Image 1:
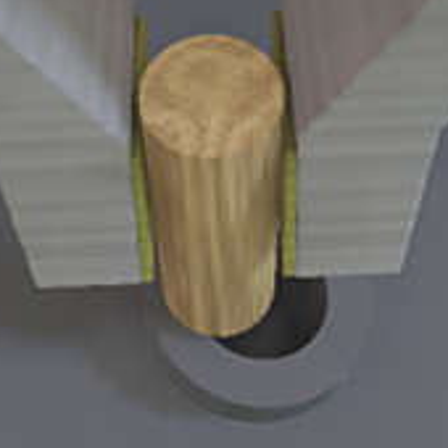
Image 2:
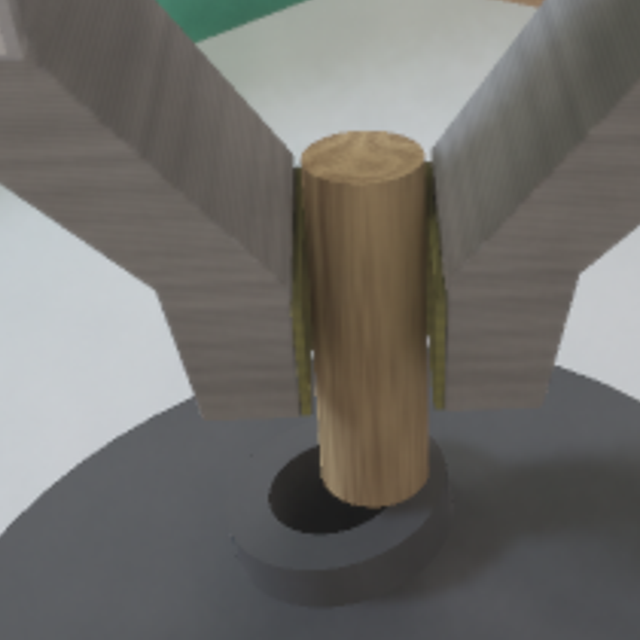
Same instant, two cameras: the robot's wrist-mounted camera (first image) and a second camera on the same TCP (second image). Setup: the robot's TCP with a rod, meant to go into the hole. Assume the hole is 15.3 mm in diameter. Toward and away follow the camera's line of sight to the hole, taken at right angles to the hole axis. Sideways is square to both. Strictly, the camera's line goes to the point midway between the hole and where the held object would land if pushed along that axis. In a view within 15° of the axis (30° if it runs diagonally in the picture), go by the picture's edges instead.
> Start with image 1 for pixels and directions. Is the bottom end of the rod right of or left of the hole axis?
Left
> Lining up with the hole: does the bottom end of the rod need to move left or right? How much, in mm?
Right, 5 mm
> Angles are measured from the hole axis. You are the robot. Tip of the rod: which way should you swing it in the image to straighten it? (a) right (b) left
b
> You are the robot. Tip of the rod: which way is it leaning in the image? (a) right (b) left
a
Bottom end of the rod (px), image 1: (218, 282)
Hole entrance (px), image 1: (260, 291)
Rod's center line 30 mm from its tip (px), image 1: (213, 146)
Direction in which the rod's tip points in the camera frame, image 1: [0.02, 0.59, 0.80]
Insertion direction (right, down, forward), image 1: [-0.13, 0.58, 0.81]
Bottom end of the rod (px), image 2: (375, 468)
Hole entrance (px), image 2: (335, 484)
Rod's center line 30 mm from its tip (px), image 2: (365, 233)
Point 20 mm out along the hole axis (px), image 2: (297, 337)
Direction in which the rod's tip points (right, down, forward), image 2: [0.03, 0.90, 0.43]
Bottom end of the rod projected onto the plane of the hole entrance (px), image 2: (377, 479)
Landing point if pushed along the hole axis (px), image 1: (216, 288)
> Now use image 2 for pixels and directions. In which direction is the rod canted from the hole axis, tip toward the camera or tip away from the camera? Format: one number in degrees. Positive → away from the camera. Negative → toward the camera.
2
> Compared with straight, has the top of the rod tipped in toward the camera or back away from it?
It has tipped 2 degrees in toward the camera.
